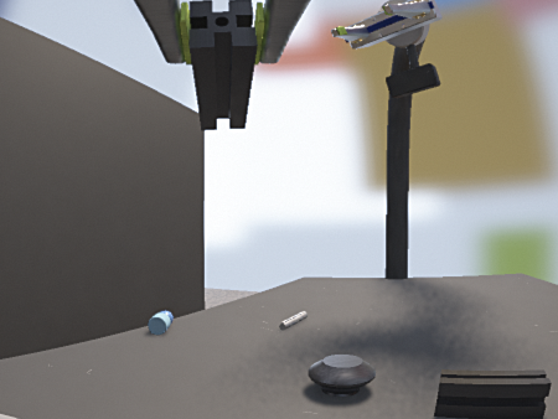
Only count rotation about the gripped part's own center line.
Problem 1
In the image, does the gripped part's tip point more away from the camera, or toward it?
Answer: away

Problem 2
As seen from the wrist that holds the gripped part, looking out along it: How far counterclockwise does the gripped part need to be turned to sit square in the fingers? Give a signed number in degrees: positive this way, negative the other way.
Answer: -3
